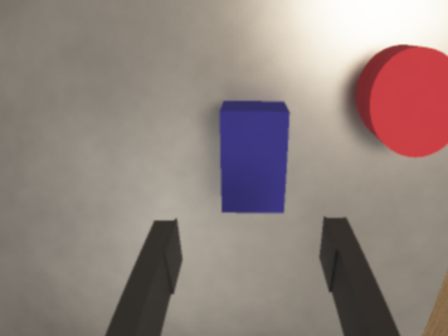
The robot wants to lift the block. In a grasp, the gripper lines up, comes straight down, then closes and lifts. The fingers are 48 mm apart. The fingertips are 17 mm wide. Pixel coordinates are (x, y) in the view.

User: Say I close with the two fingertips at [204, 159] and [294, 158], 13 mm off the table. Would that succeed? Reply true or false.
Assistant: true
